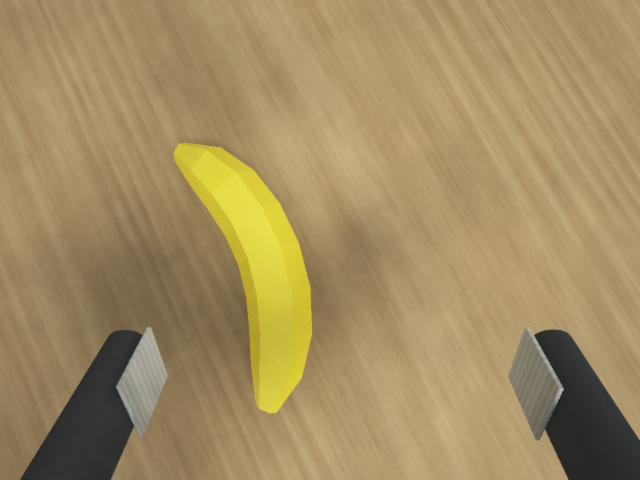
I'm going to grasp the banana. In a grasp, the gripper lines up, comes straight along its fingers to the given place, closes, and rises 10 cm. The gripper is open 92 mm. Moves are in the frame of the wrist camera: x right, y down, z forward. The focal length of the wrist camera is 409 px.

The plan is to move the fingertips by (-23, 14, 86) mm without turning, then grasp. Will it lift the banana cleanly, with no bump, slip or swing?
Yes

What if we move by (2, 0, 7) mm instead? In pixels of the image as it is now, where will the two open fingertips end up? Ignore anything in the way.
(176, 345) and (511, 345)

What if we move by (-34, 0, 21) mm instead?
(76, 334) and (371, 333)

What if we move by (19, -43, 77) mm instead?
(268, 210) and (475, 207)
